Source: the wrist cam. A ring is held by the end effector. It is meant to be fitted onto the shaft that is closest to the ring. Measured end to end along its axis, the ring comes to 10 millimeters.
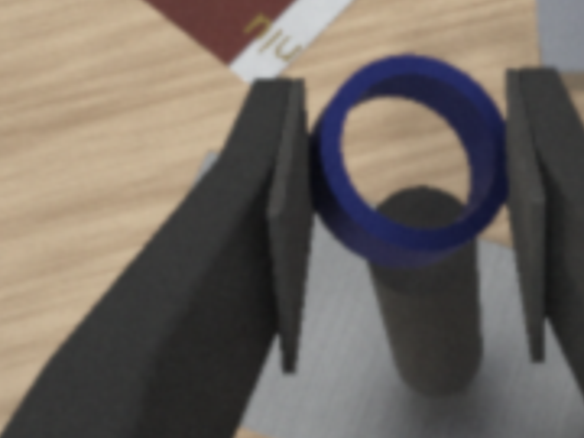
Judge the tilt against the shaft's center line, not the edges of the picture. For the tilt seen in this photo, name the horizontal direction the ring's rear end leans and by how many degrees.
Right, 21°
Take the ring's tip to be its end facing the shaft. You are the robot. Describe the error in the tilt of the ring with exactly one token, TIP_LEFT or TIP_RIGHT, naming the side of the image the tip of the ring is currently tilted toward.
TIP_LEFT
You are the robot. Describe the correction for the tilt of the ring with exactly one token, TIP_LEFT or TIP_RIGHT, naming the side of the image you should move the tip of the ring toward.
TIP_RIGHT
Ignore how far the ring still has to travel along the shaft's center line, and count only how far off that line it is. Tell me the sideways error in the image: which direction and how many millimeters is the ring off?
Left, 2 mm
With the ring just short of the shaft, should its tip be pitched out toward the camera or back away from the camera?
Out toward the camera
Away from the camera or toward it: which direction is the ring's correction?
Toward the camera.
